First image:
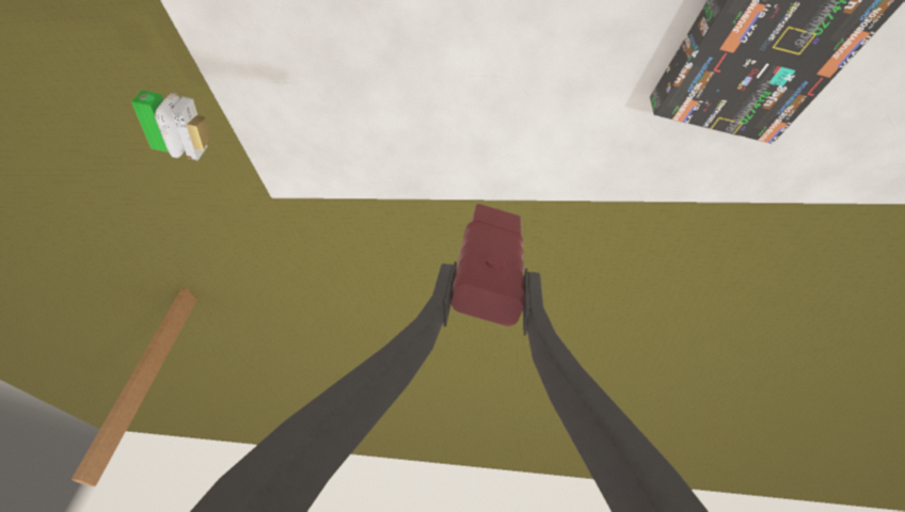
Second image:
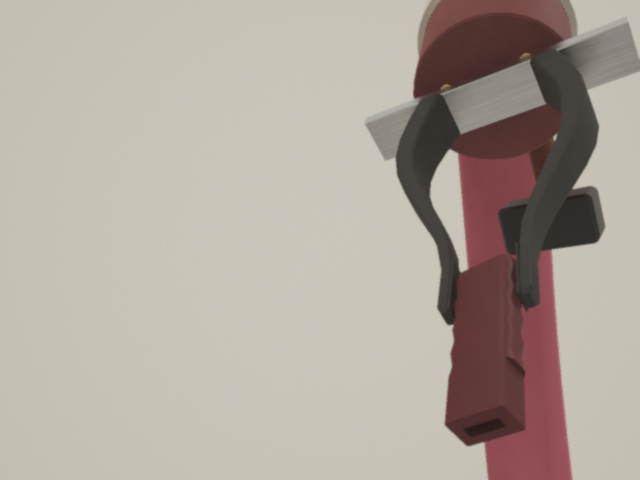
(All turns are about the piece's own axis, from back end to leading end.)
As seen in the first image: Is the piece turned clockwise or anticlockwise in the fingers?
clockwise
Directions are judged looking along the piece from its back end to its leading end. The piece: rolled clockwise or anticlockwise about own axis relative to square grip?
clockwise
